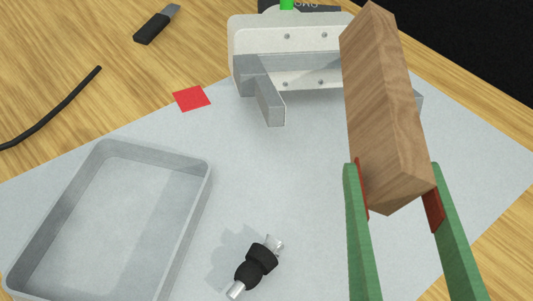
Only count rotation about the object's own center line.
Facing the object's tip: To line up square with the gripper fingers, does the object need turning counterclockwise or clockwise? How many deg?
Clockwise, 29 degrees
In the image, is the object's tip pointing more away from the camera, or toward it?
Away
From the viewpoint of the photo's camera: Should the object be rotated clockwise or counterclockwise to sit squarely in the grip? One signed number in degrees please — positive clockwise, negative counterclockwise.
-29
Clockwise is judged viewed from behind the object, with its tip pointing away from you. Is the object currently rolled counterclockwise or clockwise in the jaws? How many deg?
Clockwise, 29 degrees
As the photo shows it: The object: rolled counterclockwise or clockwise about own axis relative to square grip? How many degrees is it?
Clockwise, 29 degrees
